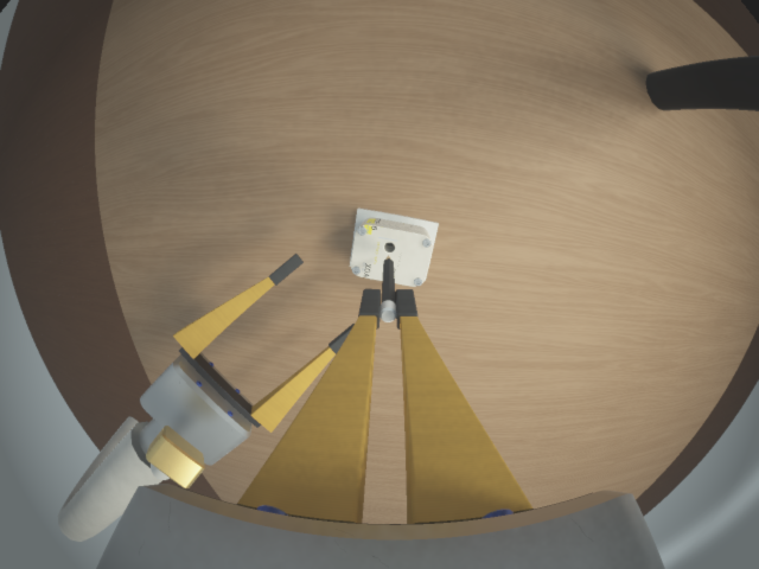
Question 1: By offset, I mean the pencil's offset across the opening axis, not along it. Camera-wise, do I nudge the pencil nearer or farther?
nearer
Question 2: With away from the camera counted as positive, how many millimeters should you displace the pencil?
-4 mm
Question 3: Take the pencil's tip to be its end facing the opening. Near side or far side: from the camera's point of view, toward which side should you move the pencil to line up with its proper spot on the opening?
Near side
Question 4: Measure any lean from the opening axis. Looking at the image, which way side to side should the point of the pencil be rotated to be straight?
Right
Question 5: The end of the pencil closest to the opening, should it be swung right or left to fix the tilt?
It should be swung right.
